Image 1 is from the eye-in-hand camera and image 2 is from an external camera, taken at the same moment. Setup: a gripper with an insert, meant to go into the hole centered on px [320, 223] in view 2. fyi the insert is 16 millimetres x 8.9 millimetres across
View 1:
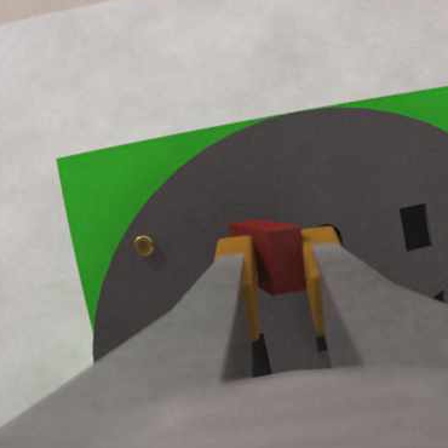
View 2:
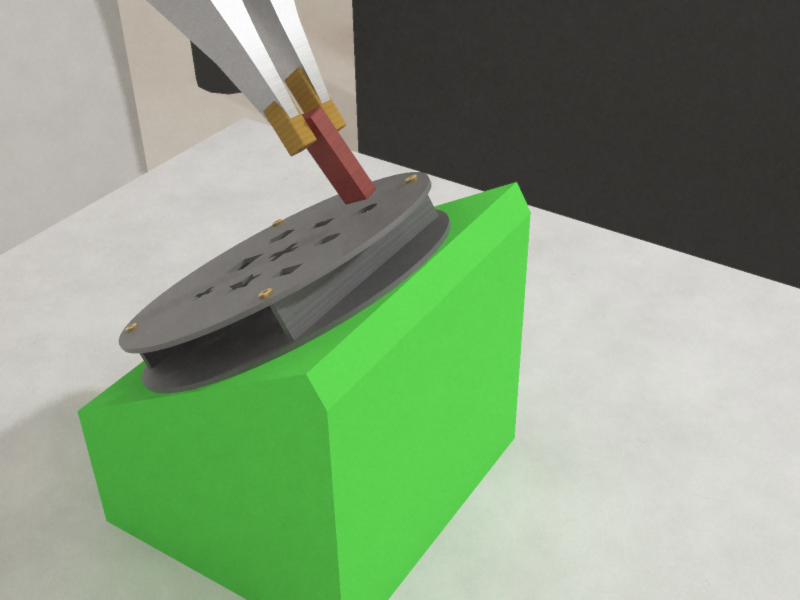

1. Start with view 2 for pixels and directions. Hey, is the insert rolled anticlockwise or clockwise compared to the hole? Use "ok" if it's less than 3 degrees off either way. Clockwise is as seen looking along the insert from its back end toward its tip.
clockwise
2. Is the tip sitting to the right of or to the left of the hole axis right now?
right
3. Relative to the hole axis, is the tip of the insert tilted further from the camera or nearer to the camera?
further
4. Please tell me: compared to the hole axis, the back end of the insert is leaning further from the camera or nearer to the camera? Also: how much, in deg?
nearer, 7 degrees
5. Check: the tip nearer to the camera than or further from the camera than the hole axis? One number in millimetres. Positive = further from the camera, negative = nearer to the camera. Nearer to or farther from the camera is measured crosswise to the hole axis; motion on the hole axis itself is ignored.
-31.2
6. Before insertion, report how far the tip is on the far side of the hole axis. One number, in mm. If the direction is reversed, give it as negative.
-31.2
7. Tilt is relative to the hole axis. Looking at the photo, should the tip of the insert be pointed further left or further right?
It should be pointed further left.
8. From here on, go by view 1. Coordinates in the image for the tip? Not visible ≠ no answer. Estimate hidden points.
[245, 246]
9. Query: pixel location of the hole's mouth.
[255, 358]
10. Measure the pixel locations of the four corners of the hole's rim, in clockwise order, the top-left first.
[237, 338], [263, 333], [272, 377], [247, 382]
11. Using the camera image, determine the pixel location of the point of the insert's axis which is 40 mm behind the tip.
[278, 257]
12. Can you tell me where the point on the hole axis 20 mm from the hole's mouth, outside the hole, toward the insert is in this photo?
[258, 376]
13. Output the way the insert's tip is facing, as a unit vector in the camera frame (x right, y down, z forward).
[-0.29, 0.02, 0.96]
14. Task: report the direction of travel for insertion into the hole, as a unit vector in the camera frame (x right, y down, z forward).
[-0.13, -0.02, 0.99]
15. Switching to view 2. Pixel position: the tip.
[361, 196]
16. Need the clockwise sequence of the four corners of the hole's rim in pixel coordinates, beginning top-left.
[305, 231], [315, 223], [336, 216], [326, 224]
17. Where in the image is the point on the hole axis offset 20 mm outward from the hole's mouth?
[302, 190]
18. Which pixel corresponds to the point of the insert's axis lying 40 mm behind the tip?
[315, 130]
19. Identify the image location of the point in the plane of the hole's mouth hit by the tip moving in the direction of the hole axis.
[368, 211]
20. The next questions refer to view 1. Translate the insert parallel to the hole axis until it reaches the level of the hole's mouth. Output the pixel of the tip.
[244, 243]
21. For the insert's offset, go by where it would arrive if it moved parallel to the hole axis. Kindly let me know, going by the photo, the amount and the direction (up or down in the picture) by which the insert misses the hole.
Up, 39.5 mm
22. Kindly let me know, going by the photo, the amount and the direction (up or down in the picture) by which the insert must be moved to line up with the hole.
Down, 39.5 mm
